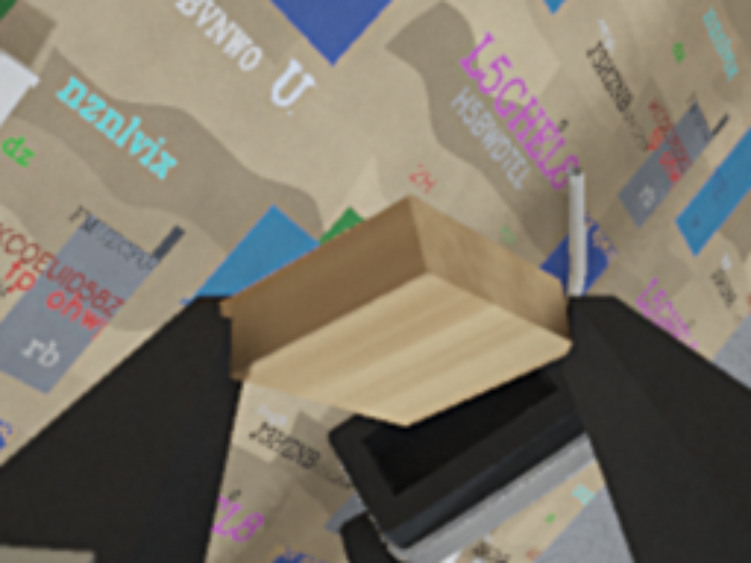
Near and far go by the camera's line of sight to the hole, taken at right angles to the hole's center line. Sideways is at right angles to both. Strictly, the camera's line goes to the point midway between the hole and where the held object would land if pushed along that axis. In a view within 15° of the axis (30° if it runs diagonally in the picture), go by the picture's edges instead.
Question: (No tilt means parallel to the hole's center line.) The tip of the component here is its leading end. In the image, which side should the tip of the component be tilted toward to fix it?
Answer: Left

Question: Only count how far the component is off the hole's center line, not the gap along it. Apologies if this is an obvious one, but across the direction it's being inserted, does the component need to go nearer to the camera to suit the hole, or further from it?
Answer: further

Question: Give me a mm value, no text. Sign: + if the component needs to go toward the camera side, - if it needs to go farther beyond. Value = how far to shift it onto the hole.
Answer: -4.0

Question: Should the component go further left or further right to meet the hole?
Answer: left

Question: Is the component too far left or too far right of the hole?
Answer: right

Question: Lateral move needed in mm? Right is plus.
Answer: -8.3 mm

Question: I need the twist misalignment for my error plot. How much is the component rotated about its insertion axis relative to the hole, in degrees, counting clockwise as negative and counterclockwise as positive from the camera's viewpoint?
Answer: -19.9°

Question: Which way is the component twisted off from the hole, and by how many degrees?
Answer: Clockwise, 19.9°

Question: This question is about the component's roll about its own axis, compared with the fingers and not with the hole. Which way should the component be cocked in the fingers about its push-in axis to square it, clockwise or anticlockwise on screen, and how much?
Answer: clockwise, 13.8°
